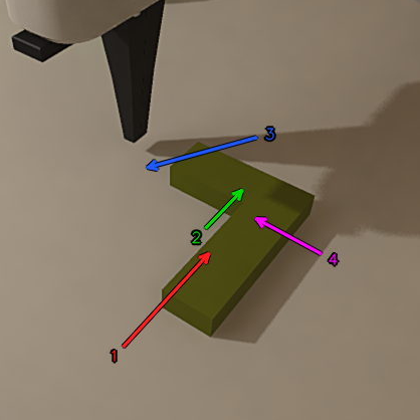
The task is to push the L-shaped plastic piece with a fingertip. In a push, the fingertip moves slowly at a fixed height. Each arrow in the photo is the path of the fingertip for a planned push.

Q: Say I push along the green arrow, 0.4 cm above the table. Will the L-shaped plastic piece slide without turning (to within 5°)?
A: No.
